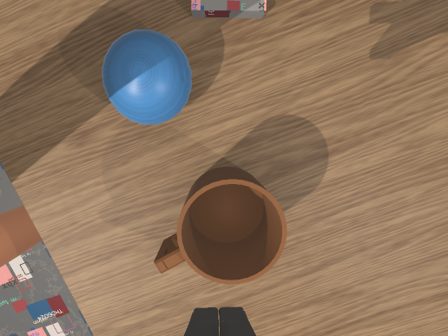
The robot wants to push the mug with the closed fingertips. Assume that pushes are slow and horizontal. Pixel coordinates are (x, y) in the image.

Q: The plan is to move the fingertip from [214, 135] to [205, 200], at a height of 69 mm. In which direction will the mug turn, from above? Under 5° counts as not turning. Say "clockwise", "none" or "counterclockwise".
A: counterclockwise
